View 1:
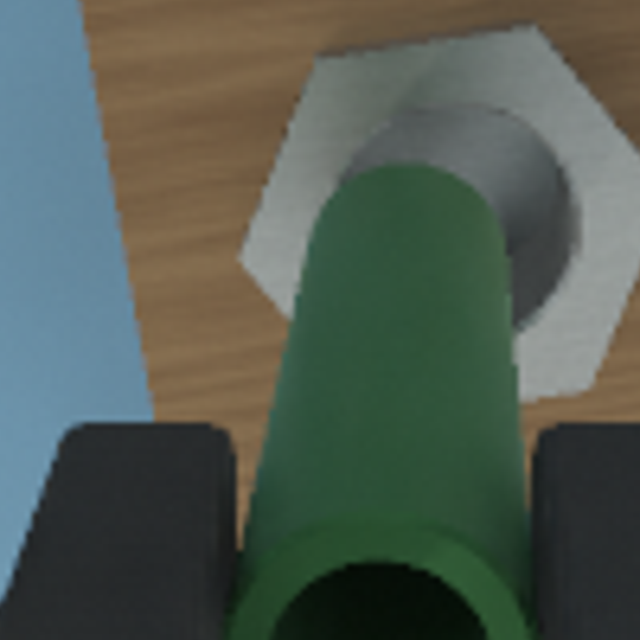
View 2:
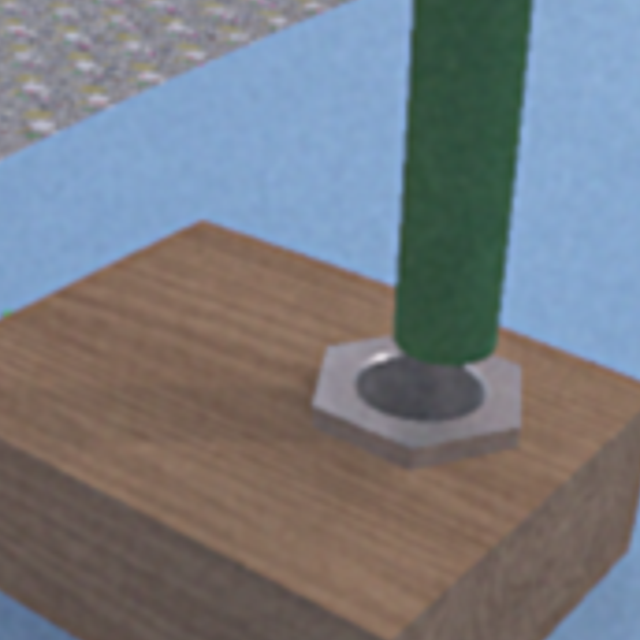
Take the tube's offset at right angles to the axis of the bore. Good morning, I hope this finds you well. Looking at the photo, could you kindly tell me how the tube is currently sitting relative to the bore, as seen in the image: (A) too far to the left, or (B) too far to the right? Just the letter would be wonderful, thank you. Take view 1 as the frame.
A
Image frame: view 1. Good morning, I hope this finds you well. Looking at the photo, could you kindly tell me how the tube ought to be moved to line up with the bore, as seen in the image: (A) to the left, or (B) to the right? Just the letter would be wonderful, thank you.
B
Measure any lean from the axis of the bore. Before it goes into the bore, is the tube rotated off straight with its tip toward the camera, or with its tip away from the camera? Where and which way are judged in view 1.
It's rotated with its tip away from the camera.
